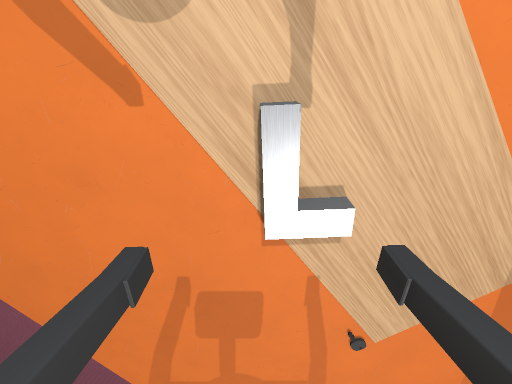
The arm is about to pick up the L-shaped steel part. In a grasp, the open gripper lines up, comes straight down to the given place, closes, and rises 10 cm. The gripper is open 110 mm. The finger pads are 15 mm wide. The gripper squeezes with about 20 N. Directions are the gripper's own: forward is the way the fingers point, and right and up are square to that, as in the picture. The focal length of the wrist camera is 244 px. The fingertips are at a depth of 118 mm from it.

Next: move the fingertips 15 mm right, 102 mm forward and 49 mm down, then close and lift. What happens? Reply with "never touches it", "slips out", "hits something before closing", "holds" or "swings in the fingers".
hits something before closing

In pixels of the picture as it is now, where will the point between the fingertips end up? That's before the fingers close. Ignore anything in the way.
[275, 227]

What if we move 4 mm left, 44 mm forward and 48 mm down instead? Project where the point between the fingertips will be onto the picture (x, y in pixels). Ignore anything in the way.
[255, 269]

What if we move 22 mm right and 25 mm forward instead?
[300, 229]

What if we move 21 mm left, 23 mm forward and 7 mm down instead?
[226, 241]

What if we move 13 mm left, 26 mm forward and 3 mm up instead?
[241, 223]
